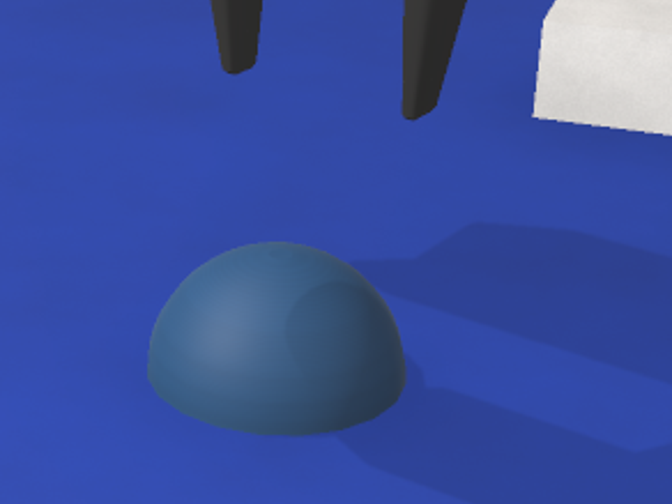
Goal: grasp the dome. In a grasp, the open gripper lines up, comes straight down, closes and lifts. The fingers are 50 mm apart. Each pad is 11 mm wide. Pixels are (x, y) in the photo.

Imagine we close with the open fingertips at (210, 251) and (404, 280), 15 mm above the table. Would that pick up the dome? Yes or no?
No
